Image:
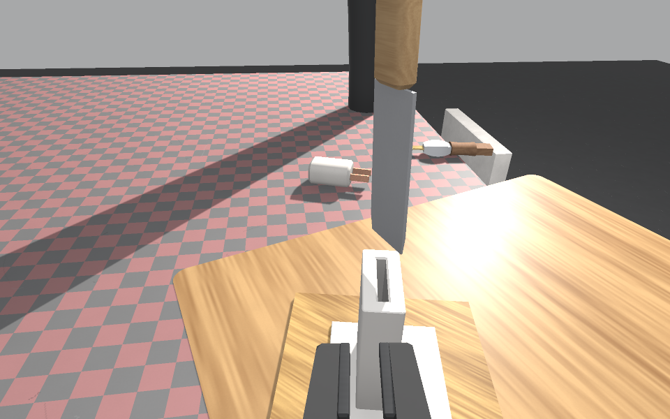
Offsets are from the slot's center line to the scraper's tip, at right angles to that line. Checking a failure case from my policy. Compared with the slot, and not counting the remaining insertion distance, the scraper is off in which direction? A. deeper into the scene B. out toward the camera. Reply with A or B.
A
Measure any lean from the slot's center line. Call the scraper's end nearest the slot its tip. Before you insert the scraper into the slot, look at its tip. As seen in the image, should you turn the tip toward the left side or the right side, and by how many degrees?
The left side, 2 degrees
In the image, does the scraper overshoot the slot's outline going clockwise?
No.
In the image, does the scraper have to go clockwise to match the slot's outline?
Yes.
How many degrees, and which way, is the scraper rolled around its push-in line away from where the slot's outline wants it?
31° counterclockwise.
